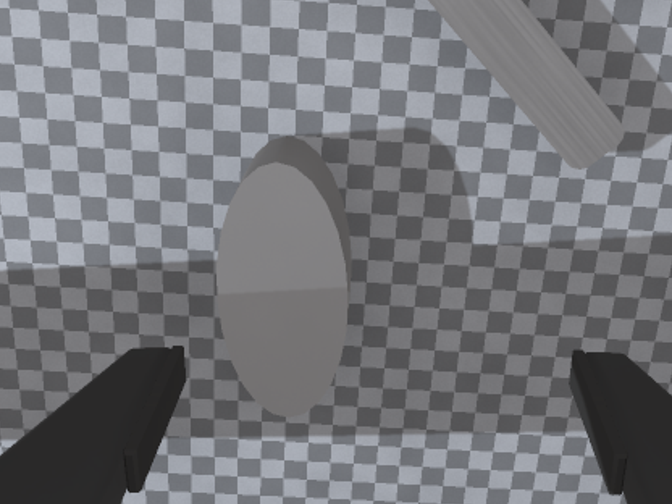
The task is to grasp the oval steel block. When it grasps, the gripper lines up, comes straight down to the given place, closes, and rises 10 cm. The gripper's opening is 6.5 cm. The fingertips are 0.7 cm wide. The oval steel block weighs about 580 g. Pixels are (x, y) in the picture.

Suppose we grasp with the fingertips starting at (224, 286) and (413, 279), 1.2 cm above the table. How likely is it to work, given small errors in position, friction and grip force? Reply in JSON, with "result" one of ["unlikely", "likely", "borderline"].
{"result": "borderline"}
